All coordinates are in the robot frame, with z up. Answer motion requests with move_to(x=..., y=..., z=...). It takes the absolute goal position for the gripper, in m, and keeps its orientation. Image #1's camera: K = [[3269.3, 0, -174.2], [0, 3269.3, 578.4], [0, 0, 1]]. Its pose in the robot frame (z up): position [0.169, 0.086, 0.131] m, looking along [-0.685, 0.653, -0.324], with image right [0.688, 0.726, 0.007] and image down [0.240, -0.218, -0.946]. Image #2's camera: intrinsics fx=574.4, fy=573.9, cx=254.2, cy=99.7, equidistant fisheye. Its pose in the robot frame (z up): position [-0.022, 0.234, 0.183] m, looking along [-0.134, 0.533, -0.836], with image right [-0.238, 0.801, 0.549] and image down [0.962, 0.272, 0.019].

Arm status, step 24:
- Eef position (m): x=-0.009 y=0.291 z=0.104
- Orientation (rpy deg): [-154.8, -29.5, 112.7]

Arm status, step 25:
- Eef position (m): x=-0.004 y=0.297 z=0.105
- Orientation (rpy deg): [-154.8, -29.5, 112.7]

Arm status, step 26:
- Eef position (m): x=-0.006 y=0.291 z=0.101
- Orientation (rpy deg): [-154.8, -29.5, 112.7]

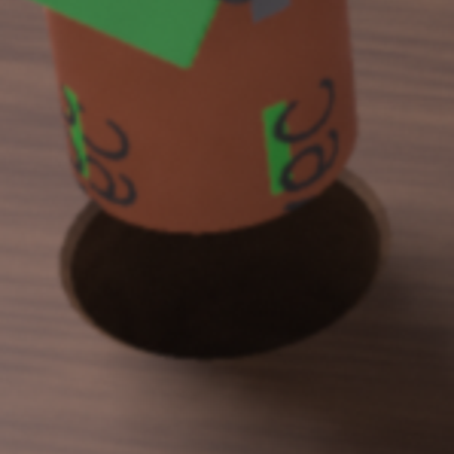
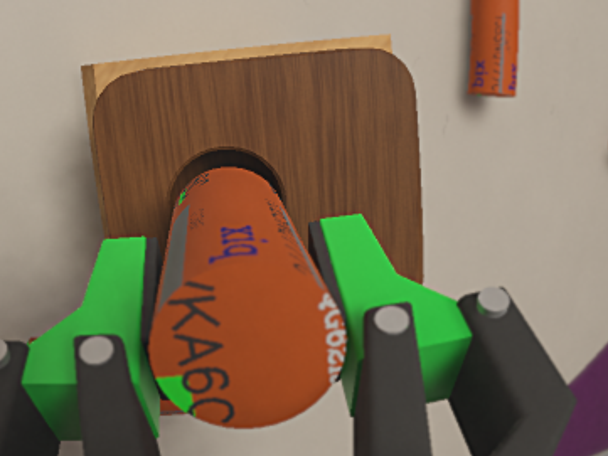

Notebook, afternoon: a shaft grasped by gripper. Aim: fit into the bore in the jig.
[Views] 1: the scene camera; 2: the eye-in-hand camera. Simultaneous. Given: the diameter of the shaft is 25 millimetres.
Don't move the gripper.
move_to(x=-0.006, y=0.291, z=0.101)
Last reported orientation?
[-154.8, -29.5, 112.7]
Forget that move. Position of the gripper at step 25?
x=-0.004 y=0.297 z=0.105
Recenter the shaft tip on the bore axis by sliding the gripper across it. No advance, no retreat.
move_to(x=-0.006, y=0.291, z=0.101)
